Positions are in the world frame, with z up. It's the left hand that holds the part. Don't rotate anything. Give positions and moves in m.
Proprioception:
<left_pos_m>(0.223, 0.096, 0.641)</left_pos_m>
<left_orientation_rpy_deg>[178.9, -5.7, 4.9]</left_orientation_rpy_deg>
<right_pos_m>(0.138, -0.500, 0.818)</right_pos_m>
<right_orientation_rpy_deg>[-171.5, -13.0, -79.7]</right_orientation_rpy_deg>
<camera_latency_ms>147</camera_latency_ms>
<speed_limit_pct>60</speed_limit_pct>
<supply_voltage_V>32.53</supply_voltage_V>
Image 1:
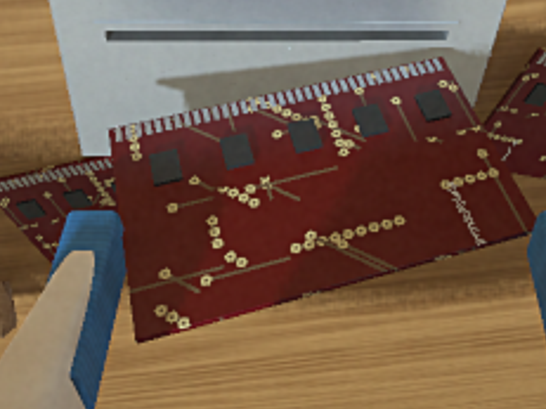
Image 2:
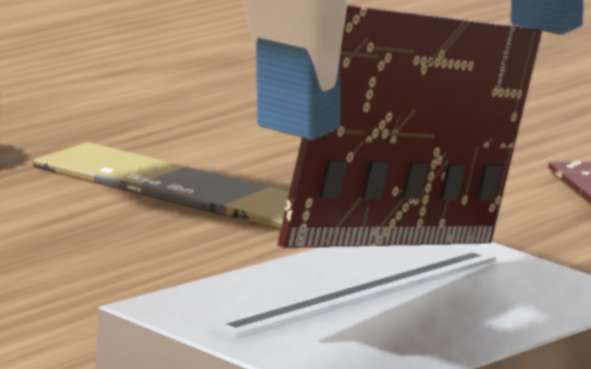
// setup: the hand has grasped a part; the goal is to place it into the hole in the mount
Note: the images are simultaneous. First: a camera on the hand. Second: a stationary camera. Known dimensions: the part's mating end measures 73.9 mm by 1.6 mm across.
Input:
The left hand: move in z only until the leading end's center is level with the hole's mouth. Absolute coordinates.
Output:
(0.223, 0.096, 0.630)
